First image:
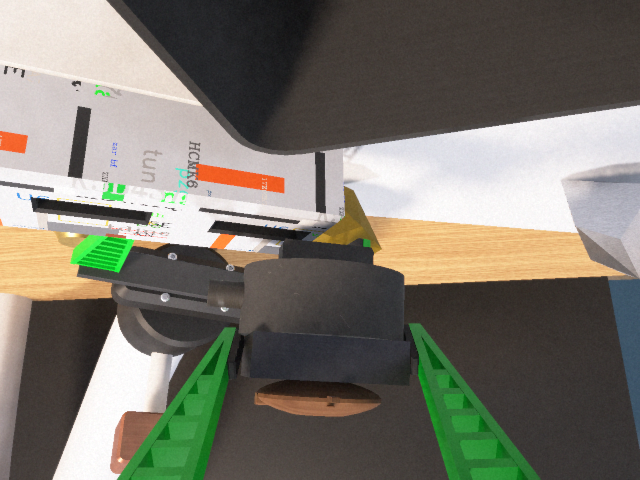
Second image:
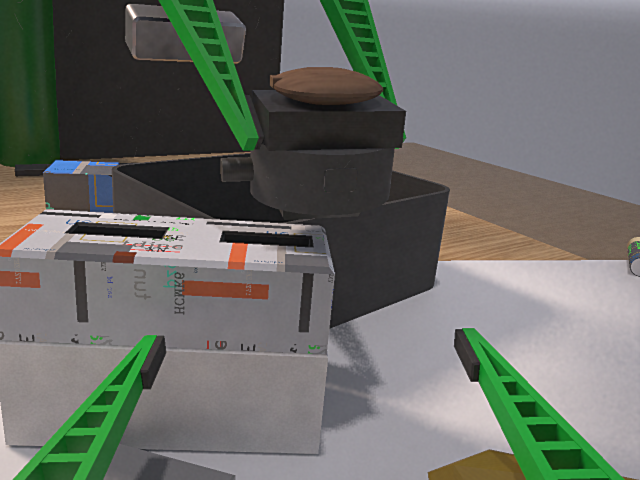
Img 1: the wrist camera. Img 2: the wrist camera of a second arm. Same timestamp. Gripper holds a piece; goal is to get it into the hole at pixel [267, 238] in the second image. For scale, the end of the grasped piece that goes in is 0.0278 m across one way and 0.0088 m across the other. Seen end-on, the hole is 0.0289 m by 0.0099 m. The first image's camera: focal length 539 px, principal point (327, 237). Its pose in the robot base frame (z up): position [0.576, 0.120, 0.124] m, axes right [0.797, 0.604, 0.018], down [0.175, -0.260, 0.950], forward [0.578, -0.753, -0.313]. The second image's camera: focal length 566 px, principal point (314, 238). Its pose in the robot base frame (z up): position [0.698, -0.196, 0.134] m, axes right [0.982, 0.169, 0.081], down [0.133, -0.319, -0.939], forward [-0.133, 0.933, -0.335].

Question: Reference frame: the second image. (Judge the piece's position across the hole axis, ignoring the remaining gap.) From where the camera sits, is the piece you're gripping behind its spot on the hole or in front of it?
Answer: Behind
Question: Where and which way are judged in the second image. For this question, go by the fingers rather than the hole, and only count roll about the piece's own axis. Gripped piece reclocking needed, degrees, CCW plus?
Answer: +12°
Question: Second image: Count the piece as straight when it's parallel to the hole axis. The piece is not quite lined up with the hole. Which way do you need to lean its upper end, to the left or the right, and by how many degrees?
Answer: To the right, 2°
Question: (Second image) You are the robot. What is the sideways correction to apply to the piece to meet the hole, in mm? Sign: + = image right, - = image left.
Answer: -17.1 mm
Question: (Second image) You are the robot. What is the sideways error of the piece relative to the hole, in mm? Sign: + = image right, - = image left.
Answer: +17.1 mm
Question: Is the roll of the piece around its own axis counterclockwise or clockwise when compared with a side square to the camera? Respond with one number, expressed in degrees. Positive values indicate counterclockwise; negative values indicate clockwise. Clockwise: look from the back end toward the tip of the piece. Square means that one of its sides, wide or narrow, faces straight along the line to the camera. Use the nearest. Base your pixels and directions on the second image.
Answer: 16
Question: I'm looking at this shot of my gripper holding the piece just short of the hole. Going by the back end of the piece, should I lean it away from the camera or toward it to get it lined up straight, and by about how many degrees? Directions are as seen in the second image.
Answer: Away from the camera, 5°
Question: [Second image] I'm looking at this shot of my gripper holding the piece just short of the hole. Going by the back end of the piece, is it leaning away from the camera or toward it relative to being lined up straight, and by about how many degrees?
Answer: Toward the camera, 5°
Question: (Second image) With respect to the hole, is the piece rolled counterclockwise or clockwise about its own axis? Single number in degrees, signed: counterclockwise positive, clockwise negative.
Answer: 11
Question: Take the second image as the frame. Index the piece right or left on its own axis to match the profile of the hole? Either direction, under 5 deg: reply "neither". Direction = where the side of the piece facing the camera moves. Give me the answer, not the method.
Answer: Left
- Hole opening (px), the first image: (259, 232)
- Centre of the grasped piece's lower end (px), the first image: (326, 246)
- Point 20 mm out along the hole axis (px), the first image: (258, 294)
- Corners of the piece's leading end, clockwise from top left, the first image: (285, 238), (371, 247), (363, 252), (281, 244)
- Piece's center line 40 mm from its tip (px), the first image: (319, 380)
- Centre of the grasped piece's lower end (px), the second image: (318, 213)
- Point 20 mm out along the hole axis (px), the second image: (270, 180)
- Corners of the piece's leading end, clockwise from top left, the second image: (279, 210), (350, 207), (358, 216), (284, 220)
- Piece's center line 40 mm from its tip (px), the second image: (325, 99)
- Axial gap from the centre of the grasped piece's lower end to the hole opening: 6.2 mm
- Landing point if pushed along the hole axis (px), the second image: (317, 230)
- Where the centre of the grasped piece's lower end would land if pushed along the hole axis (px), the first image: (325, 227)
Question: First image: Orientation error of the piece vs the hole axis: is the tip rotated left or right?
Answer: Right
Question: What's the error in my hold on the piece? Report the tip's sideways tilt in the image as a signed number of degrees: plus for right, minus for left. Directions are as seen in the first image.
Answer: 4°
